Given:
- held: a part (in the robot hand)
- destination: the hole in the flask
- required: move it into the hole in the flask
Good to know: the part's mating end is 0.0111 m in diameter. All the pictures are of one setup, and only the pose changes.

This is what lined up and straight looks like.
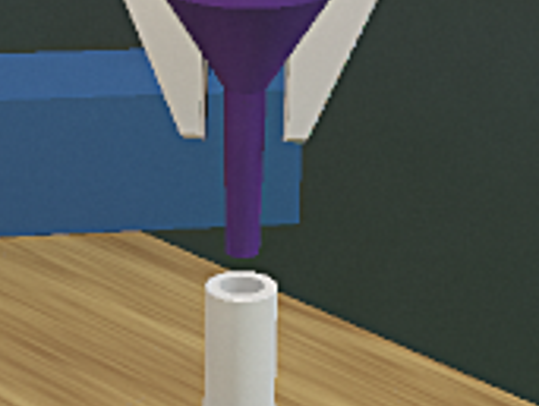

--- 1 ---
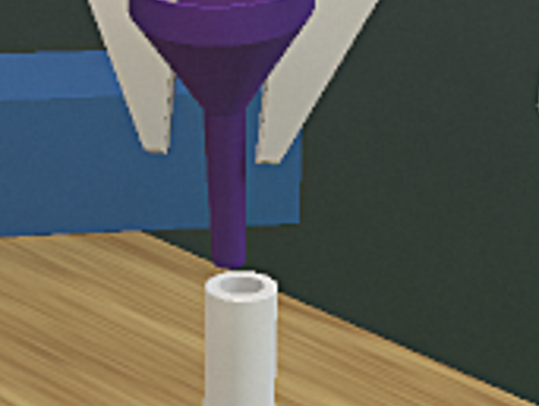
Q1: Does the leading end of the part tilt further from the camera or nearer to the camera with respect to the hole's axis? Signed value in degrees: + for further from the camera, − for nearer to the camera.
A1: 7.3
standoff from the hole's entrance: 6.0 mm

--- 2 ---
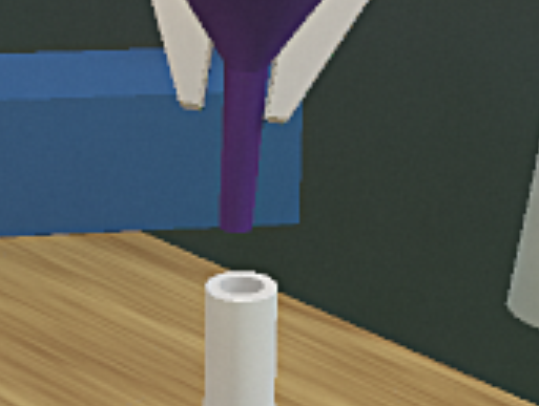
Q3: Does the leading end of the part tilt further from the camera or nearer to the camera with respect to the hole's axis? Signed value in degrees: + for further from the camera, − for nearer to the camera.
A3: 3.9
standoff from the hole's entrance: 17.3 mm

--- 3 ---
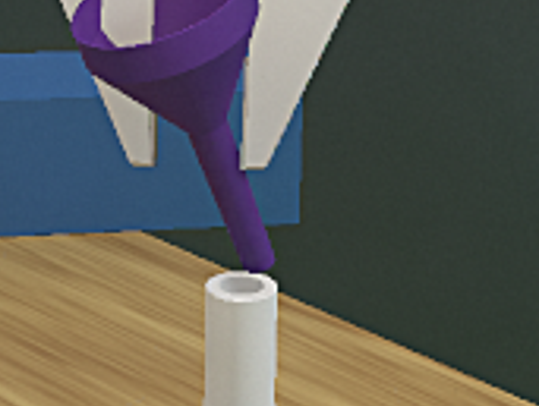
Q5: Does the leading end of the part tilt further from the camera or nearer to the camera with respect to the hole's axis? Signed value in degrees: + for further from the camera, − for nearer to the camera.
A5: 10.7
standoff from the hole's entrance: 2.9 mm

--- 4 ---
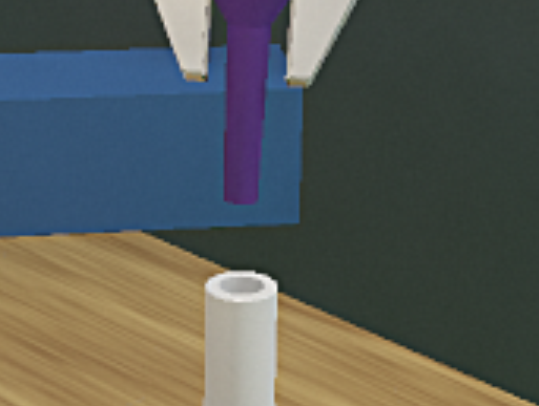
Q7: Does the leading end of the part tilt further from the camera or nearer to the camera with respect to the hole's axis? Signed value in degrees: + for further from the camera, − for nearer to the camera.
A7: -8.0
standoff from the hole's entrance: 27.3 mm

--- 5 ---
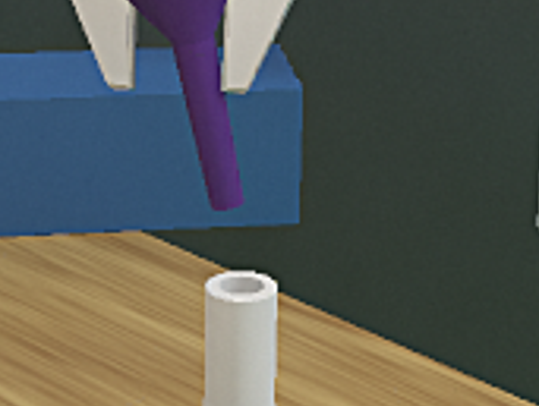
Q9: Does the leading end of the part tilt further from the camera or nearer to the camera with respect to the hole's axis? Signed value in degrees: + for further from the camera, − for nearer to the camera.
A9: -1.2
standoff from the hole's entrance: 23.5 mm

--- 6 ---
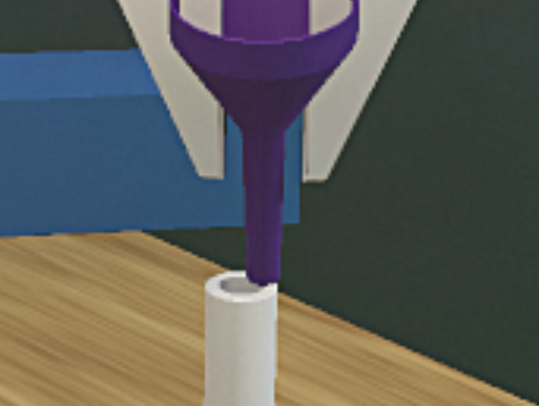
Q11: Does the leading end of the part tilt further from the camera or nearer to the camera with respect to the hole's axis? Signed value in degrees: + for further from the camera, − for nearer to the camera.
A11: 11.4
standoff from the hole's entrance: 2.9 mm
